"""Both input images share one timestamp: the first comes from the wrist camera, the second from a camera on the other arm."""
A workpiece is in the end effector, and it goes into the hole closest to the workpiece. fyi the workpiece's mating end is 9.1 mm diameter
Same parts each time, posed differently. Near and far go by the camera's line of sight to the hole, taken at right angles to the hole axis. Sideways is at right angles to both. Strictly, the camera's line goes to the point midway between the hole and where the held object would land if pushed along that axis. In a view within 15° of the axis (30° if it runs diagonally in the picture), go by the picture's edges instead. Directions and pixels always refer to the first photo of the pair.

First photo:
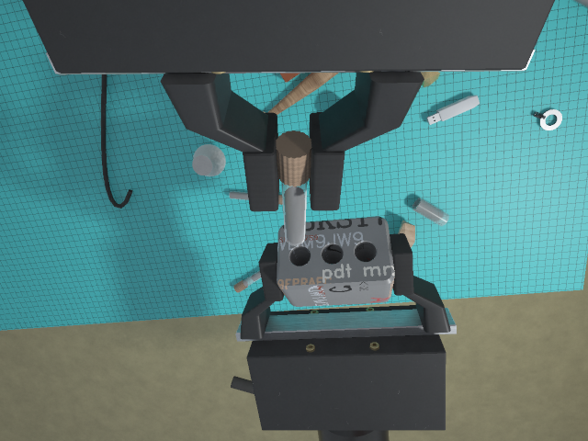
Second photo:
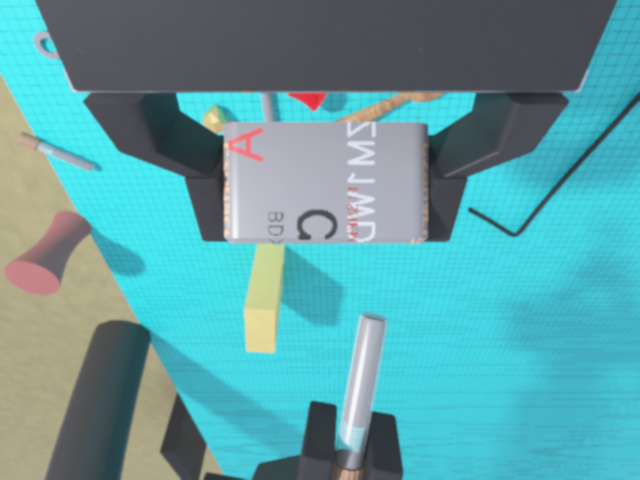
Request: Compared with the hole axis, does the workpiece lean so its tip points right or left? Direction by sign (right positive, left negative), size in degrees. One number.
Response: -9.8

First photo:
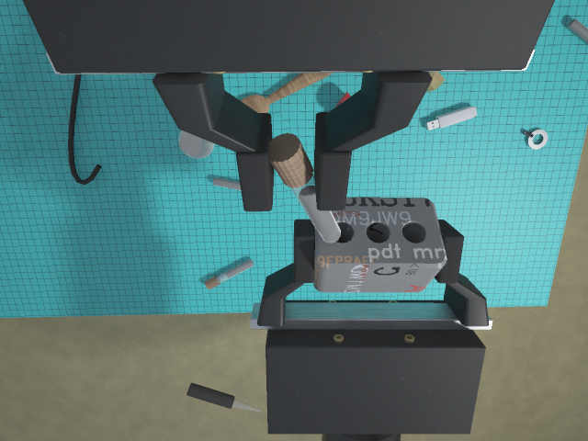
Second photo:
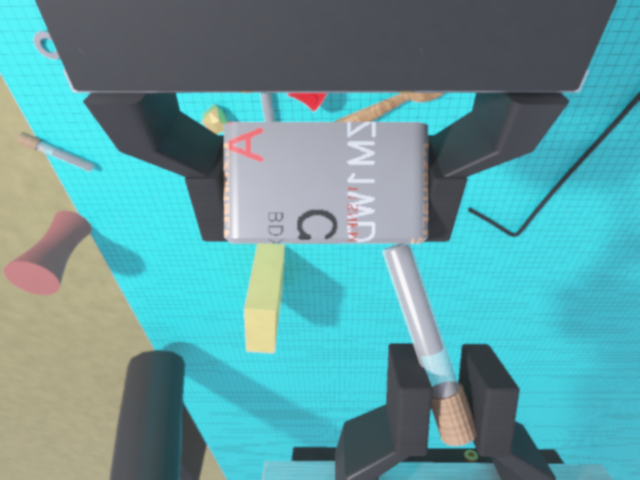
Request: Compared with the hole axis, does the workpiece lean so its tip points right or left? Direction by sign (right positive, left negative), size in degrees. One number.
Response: 17.9
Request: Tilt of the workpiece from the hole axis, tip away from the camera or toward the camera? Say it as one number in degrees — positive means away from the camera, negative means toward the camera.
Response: 5.0
